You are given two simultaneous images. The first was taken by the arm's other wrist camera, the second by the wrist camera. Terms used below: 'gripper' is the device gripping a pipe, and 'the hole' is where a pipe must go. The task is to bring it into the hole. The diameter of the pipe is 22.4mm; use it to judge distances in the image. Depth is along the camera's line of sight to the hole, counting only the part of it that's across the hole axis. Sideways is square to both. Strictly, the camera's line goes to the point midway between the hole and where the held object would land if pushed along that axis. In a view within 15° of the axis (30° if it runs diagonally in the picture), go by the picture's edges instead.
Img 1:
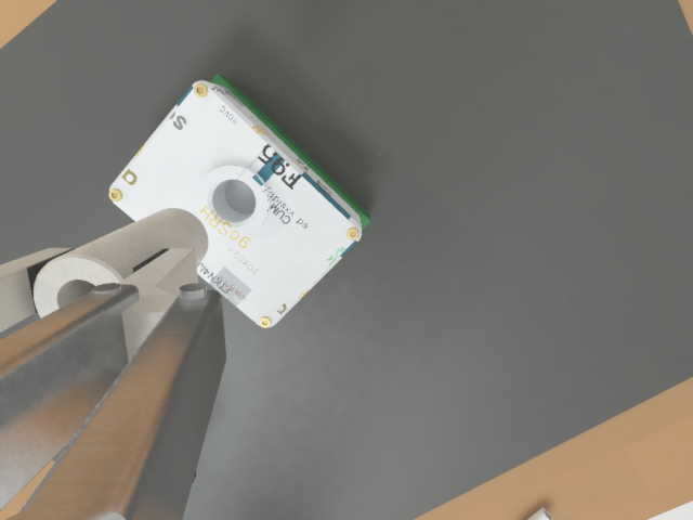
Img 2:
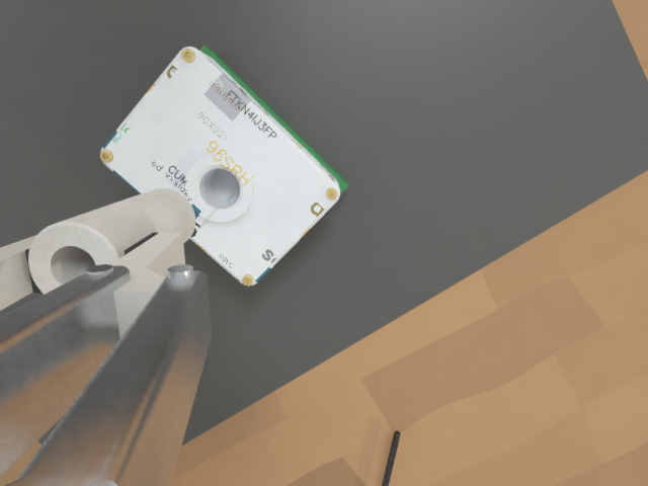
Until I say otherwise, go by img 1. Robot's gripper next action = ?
It's lined up and straight, so push it straight in.
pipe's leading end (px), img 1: (176, 239)
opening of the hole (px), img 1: (233, 201)
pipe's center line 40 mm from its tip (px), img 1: (121, 276)
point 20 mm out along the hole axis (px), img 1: (222, 208)
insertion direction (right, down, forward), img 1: [0.01, -0.28, 0.96]
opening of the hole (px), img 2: (218, 189)
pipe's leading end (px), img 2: (165, 218)
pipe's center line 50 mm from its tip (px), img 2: (93, 257)
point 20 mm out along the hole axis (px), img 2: (209, 194)
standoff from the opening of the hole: 80.0 mm
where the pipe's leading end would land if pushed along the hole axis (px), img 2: (218, 189)
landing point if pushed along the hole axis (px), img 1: (233, 202)
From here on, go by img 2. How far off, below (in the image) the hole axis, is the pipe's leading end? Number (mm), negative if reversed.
-0.2
